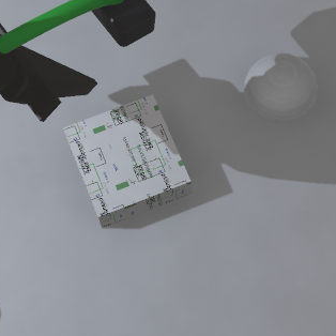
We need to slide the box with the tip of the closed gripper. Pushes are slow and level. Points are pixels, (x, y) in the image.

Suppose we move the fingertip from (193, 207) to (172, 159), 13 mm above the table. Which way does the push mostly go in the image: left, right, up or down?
up

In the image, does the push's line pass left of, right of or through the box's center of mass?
Right of it

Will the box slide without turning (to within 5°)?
No.
